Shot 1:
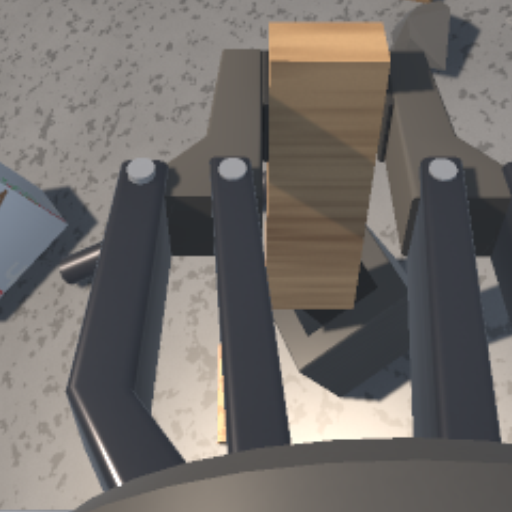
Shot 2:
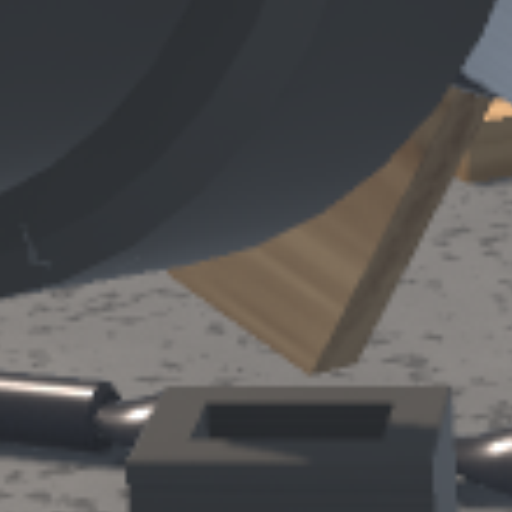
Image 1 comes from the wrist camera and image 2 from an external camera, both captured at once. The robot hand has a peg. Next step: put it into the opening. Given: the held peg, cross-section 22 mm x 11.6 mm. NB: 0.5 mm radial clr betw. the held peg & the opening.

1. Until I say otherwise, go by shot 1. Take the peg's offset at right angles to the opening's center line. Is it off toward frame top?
No
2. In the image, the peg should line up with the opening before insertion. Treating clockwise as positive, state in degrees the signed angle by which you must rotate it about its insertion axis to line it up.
-23°
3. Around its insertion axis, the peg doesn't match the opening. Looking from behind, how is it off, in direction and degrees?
Clockwise by 23°
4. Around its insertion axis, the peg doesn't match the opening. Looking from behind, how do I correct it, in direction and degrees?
Counter-clockwise by 23°
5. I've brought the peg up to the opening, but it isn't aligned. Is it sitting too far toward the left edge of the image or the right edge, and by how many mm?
The left edge, 1 mm
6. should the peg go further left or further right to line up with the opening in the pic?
further right
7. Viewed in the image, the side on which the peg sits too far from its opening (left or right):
Left
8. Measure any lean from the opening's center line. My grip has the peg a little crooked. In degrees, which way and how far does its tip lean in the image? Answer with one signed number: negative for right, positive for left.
26°
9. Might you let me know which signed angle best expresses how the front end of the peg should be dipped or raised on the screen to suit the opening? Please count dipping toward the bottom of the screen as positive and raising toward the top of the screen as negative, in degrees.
-13°
